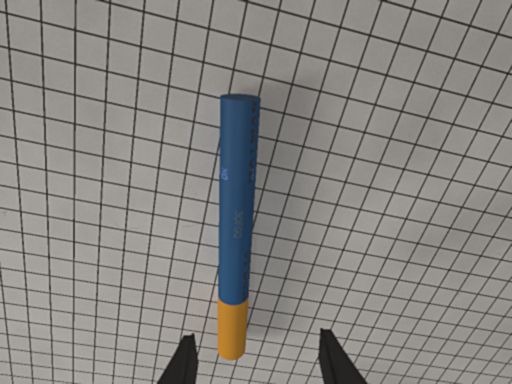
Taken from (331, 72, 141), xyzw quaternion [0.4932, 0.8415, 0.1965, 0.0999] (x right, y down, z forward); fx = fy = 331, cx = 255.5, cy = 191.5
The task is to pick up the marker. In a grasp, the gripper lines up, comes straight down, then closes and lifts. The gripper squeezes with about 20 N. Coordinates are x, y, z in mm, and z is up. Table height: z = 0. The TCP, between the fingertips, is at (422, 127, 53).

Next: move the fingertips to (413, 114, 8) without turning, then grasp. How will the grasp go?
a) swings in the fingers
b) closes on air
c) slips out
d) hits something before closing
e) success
e
